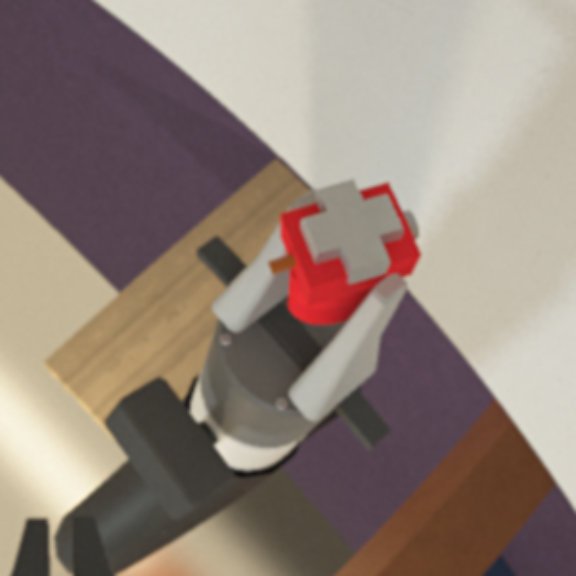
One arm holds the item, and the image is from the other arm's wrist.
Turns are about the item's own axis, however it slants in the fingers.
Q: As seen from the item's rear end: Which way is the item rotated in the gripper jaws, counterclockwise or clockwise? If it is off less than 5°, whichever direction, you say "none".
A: Counterclockwise
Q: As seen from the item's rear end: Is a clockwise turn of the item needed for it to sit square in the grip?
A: Yes
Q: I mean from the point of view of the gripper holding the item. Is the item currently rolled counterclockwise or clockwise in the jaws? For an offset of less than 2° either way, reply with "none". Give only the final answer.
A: Counterclockwise
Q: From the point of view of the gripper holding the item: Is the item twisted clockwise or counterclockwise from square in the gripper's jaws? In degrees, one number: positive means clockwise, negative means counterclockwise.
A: -23
